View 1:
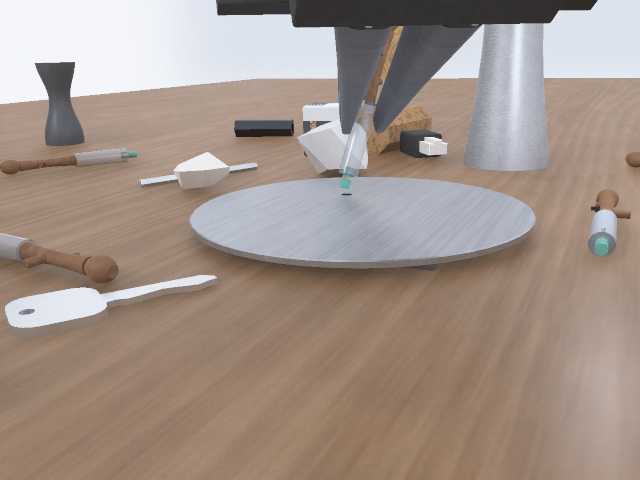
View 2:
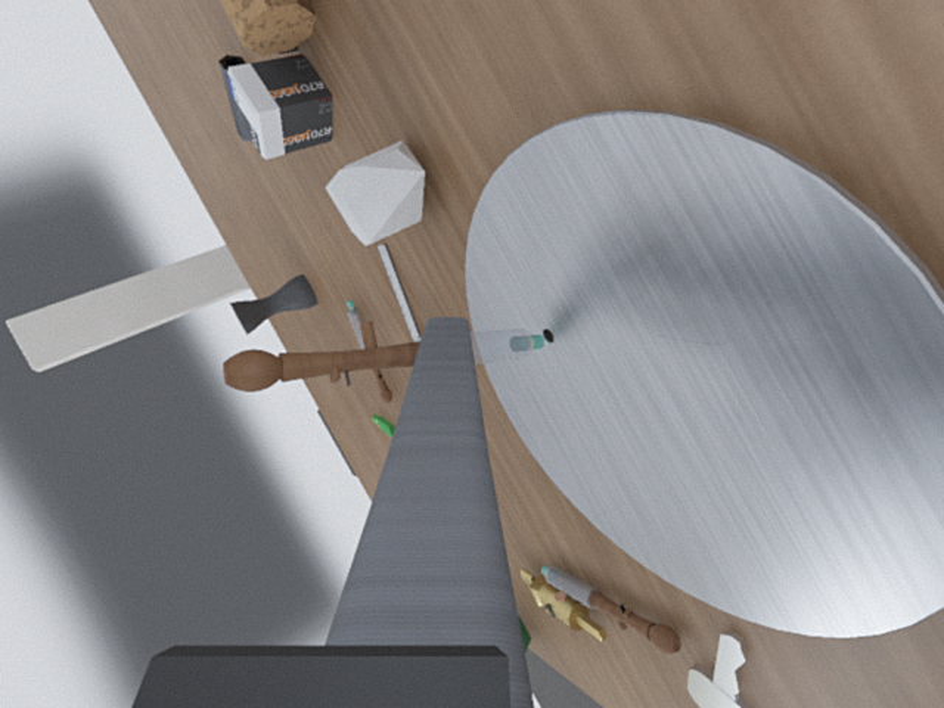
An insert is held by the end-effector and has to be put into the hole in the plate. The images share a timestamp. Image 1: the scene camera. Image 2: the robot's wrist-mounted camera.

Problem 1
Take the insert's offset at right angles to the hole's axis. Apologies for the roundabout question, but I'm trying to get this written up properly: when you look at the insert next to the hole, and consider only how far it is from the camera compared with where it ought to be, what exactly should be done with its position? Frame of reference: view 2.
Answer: Move it closer to the camera
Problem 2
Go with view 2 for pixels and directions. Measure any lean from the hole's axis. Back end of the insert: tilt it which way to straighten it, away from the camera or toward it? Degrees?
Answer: Away from the camera, 11°
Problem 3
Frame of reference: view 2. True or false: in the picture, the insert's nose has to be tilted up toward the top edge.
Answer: True
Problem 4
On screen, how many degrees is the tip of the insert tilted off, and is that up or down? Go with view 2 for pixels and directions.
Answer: 19°, down
